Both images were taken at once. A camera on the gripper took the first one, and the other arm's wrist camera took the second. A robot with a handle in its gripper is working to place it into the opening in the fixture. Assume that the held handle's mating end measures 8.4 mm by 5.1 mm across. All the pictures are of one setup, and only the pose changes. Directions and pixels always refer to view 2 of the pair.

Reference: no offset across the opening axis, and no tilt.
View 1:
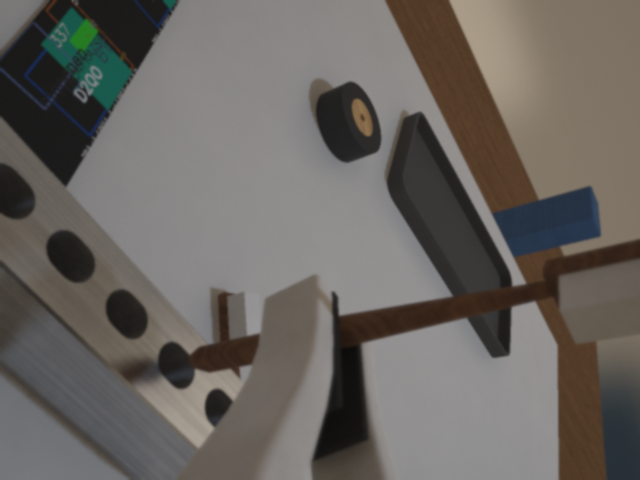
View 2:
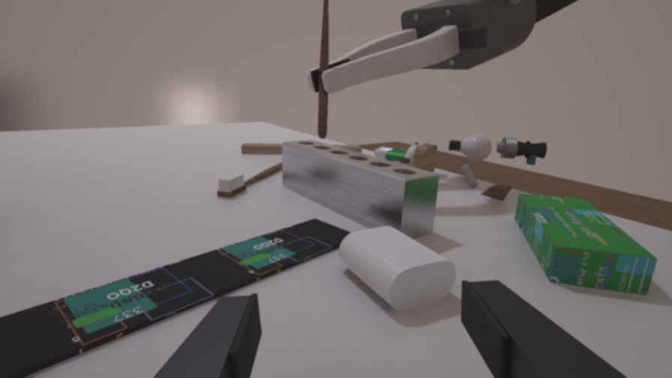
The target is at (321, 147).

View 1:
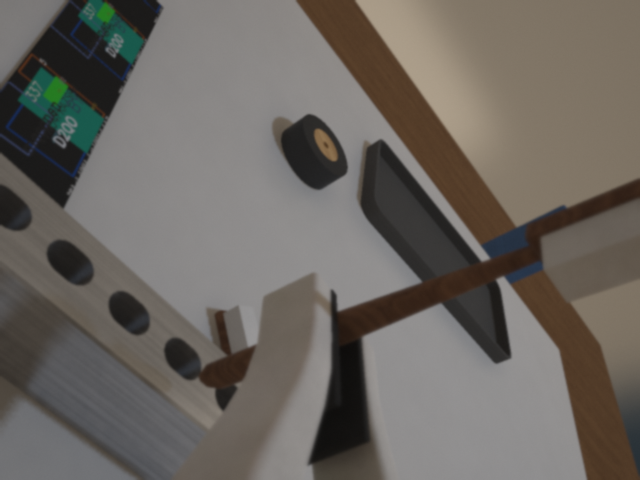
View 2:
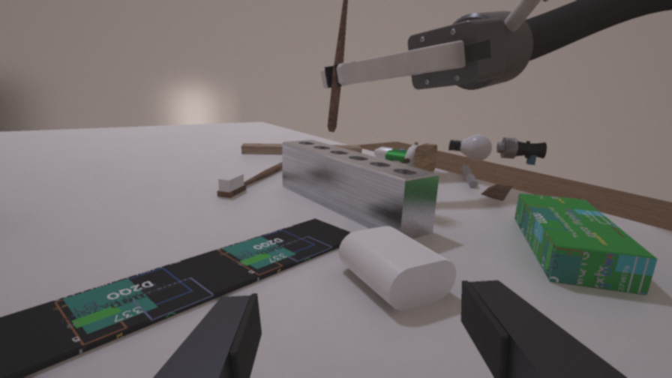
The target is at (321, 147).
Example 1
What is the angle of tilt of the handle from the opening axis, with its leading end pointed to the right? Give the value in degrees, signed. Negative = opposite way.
-4
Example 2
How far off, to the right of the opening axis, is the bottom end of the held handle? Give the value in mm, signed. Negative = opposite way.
6.8
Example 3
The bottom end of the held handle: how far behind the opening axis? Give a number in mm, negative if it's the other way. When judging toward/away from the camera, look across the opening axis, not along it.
8.6
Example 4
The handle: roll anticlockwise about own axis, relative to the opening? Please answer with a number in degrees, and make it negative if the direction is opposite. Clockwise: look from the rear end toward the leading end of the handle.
0
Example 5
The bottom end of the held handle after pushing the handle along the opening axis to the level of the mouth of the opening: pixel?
(330, 146)
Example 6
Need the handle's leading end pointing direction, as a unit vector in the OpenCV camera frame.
[-0.11, 0.97, 0.21]

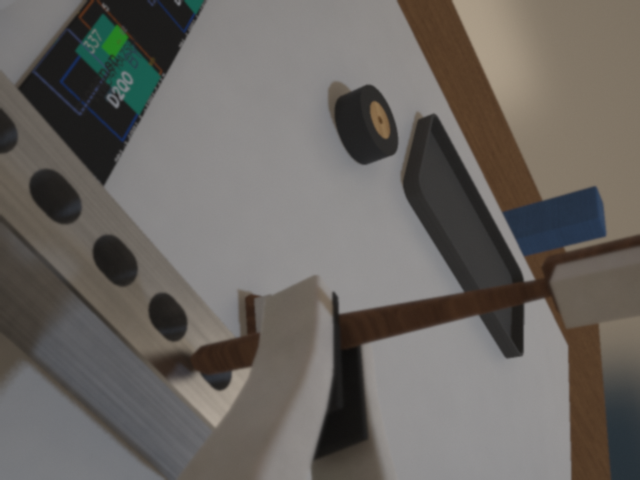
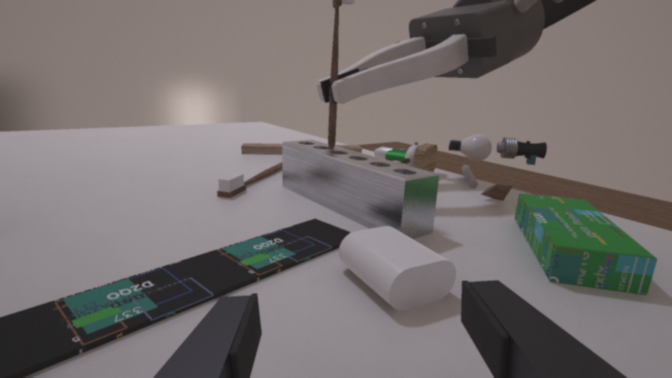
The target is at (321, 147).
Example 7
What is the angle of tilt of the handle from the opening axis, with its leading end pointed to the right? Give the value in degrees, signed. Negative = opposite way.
0
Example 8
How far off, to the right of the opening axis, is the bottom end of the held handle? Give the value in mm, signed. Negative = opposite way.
7.0
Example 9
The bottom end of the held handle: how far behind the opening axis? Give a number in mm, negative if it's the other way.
-3.3
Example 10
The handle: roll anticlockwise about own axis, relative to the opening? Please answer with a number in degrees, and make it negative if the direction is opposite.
-24
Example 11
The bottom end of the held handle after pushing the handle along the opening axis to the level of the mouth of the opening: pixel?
(331, 148)
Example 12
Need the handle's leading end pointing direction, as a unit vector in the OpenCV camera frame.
[-0.04, 0.96, 0.28]

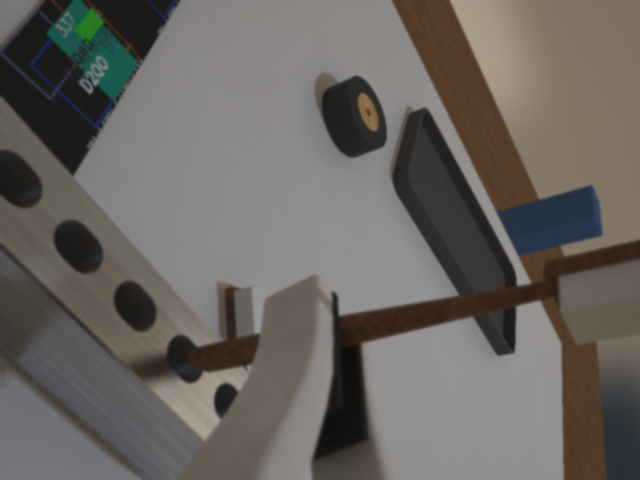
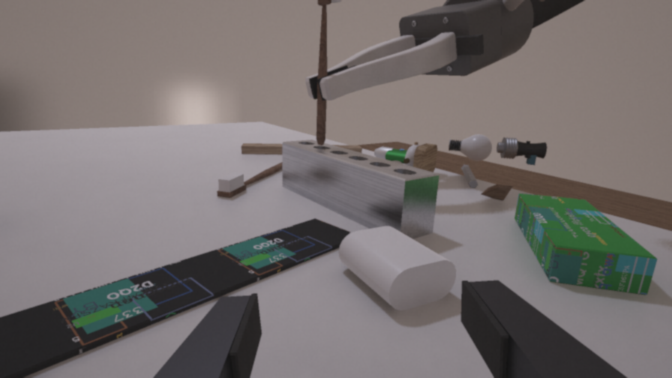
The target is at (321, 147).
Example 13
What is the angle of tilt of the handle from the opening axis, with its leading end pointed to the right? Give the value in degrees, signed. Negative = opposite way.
0
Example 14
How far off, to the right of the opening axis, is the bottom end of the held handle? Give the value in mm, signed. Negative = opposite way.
-1.0
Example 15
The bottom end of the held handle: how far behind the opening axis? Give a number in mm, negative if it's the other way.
1.3
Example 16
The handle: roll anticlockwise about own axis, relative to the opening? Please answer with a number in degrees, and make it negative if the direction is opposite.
0
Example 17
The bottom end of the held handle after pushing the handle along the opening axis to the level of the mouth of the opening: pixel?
(320, 147)
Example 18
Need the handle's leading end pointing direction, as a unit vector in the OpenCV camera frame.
[-0.04, 0.96, 0.28]

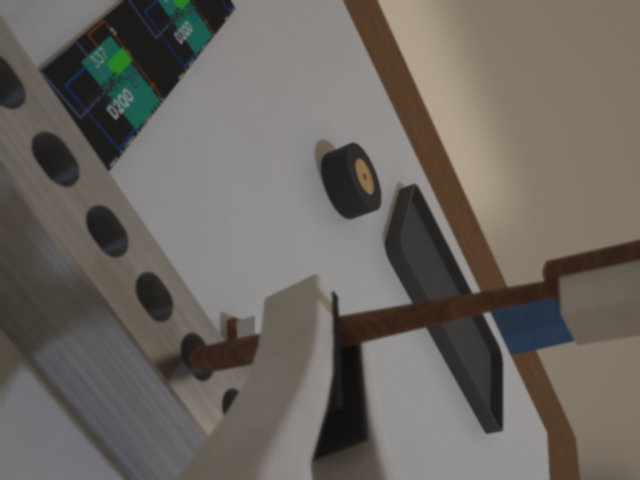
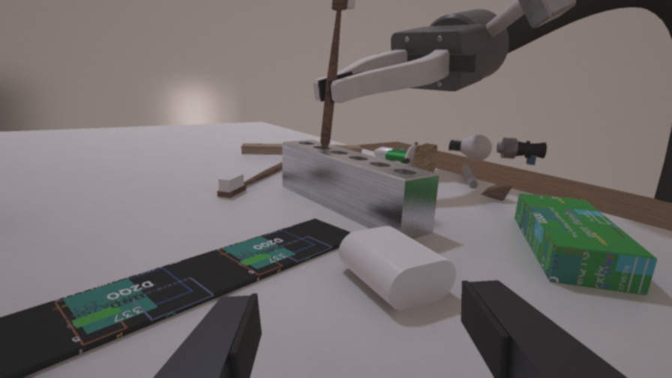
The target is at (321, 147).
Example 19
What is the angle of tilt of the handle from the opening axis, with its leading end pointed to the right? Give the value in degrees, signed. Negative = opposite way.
-4
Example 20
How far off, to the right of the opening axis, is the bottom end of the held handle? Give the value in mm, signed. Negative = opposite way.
2.0
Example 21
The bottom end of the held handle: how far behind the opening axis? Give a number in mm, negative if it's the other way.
1.2
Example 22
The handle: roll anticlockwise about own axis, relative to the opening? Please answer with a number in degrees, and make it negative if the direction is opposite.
12
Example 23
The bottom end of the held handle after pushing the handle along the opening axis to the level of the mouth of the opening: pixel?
(324, 147)
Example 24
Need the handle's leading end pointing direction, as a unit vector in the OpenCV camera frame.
[-0.11, 0.97, 0.22]
